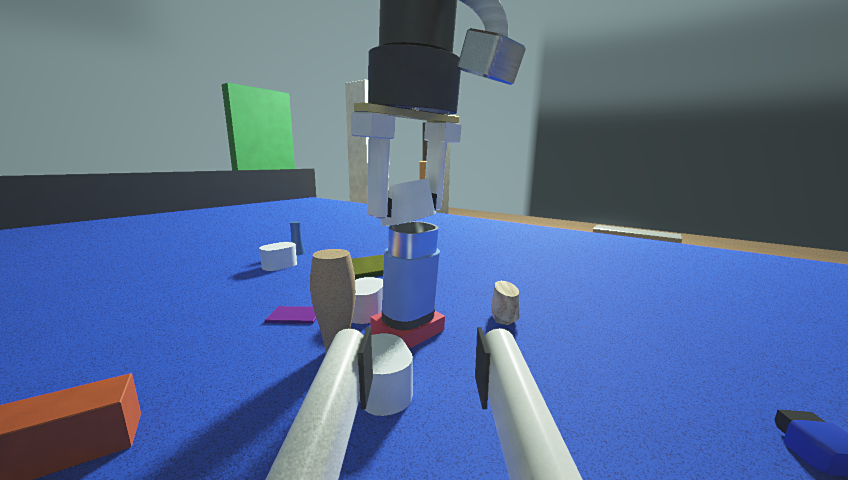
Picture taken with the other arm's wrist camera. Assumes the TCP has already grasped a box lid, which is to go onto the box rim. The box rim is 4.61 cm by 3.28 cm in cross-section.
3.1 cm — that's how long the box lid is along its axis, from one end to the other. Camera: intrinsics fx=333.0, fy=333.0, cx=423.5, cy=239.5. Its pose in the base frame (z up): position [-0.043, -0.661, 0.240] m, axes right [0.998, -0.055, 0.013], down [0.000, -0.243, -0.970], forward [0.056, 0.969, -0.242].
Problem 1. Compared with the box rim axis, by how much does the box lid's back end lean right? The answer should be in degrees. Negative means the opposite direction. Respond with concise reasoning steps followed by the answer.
Leading end at (409, 219)
30 mm back along its center line: (401, 185)
If it were straight, that would be at (411, 185)
The difference has a component of 9.4 px left
At about 1.18 px/mm, that's 9.4 / 1.18 = 8.0 mm
Its back end leans asin(8.0 / 30) = 15° that way, so its leading end points right
Answer: -15
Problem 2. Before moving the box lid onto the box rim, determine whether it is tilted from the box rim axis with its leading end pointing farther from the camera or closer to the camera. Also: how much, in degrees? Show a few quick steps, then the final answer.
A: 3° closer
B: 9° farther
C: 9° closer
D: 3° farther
If it were straight, the box lid would be seen about 76° from end-on
It's seen about 85° from end-on
Its back end leans 85 - 76 = 9° farther from the camera, so its leading end points closer to the camera
Answer: C
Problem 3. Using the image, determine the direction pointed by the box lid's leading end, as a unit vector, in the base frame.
[0.21, -0.10, -0.97]
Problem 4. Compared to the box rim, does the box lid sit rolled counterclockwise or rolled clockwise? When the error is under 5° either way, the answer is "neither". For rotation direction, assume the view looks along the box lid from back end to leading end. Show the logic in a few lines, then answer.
Across its leading end, its midline runs from (387, 226) to (428, 214)
Matched to the box rim, that would run from (387, 226) to (428, 214)
So it's rolled about 0°
Answer: neither
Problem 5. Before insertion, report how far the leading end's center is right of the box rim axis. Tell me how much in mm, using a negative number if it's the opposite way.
-4.9
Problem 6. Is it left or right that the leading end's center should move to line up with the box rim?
Right
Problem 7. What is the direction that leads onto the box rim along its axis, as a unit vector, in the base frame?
[-0.06, 0.06, -1.00]
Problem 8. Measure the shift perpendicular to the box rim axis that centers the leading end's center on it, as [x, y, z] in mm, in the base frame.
[4.9, -0.2, -0.3]
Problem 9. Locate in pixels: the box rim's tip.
(414, 227)
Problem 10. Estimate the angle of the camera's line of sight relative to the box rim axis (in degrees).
75
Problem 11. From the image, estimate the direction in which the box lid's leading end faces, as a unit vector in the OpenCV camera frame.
[0.20, 0.97, 0.15]
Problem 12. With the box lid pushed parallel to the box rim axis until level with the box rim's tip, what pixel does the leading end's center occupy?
(408, 226)
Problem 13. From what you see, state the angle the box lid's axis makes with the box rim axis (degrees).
18
